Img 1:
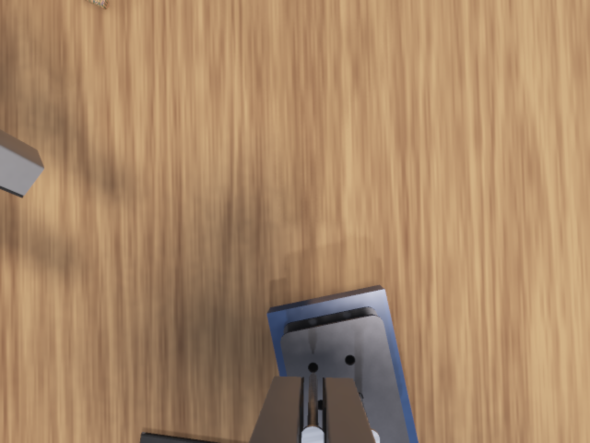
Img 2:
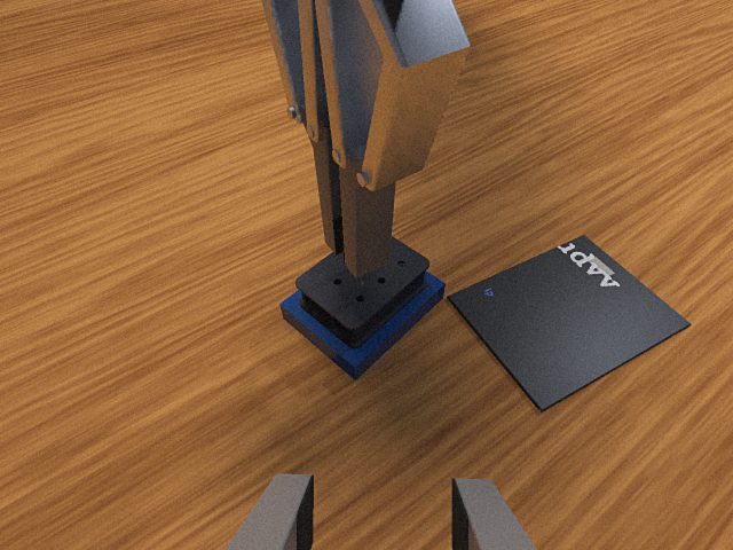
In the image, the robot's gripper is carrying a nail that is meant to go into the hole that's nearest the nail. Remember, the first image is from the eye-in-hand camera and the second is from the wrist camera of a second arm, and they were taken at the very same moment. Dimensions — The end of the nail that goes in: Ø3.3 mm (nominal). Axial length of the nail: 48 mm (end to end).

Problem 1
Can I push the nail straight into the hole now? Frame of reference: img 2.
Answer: Yes. It's lined up and straight, so guide it straight in.
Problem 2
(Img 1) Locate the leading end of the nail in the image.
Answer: (313, 372)
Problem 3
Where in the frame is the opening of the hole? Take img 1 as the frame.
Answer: (313, 367)
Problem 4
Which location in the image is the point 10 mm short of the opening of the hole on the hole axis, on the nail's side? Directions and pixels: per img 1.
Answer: (313, 377)
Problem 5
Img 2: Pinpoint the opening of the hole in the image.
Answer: (359, 298)
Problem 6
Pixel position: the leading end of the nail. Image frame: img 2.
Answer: (359, 290)
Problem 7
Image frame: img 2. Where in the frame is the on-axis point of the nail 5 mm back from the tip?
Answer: (359, 284)
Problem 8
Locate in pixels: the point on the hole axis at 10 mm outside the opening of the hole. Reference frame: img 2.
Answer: (359, 285)
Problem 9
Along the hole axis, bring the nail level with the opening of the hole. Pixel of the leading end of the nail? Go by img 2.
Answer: (359, 298)
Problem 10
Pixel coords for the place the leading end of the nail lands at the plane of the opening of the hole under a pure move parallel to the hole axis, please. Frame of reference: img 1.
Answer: (313, 367)
